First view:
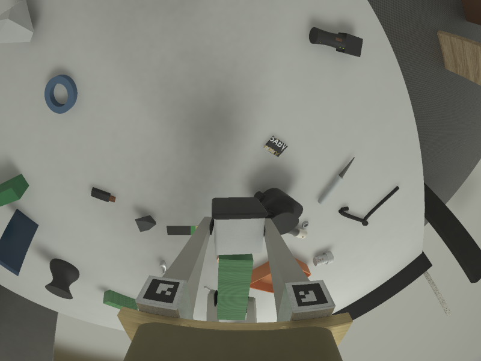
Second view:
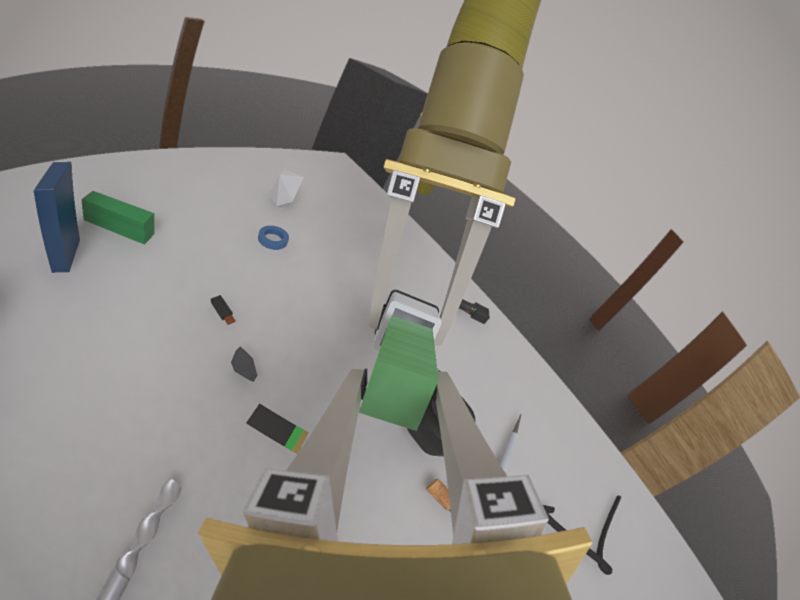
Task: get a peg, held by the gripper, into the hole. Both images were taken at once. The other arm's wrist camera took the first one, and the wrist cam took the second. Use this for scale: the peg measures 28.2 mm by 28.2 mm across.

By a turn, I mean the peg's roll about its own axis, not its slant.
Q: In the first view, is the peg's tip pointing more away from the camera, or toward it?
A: toward
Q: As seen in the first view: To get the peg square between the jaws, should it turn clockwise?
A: yes
